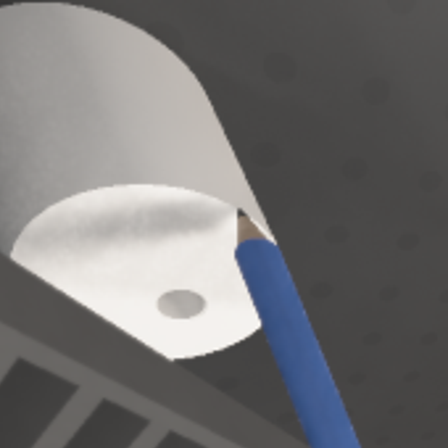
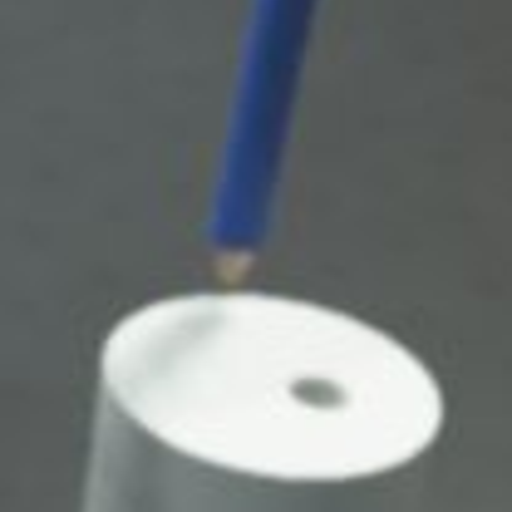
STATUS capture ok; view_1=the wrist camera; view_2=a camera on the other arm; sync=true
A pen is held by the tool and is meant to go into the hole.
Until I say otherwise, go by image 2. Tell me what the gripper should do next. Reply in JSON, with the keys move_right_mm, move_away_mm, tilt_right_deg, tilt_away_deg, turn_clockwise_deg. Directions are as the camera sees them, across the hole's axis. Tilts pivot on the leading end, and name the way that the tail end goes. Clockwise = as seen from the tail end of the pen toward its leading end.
{"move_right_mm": 14.2, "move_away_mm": -20.1, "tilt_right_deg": -2, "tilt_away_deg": 3, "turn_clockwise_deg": 0}
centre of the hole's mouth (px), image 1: (181, 306)
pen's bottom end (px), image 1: (239, 210)
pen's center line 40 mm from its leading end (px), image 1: (321, 413)
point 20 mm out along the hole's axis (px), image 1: (220, 394)
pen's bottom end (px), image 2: (224, 295)
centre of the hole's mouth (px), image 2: (320, 392)
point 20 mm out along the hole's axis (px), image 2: (348, 252)
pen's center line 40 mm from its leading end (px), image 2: (280, 28)
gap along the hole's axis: 0.2 mm
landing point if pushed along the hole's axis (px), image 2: (224, 296)
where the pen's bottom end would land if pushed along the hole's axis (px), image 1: (239, 209)
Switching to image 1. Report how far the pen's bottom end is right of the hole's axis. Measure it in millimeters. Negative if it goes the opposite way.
15.5
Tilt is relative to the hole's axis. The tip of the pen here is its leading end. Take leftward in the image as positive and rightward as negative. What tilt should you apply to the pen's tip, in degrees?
2.3°
